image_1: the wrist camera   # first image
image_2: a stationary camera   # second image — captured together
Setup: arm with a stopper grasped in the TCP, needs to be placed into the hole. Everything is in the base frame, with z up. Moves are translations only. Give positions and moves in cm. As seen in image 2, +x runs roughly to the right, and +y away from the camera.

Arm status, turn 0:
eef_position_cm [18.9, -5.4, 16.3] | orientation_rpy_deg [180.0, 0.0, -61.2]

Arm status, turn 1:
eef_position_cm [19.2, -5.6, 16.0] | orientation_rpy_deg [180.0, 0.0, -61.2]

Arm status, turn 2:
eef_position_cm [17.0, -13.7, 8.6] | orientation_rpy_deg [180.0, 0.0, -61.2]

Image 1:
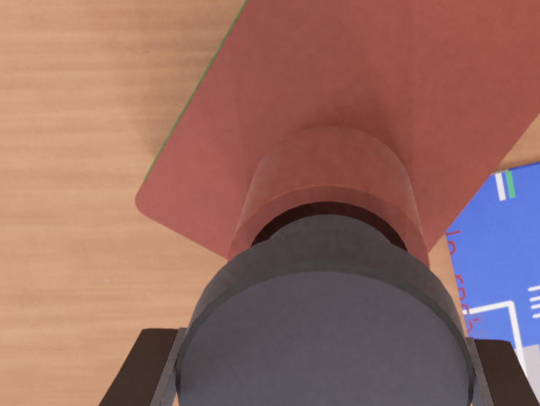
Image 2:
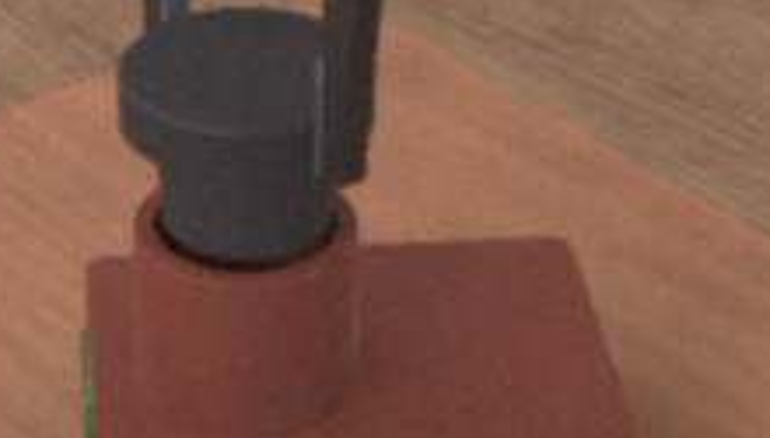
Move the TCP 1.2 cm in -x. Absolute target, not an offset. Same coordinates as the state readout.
[15.8, -13.7, 8.6]
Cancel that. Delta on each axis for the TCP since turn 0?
[-1.9, -8.3, -7.7]
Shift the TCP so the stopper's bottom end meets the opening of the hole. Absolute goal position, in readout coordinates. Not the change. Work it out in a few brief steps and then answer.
Now at [17.0, -13.7, 8.6]
Move by [0.0, 0.0, -0.2]
x: 17.0 + 0.0 = 17.0
y: -13.7 + 0.0 = -13.7
z: 8.6 - 0.2 = 8.4
Answer: [17.0, -13.7, 8.4]
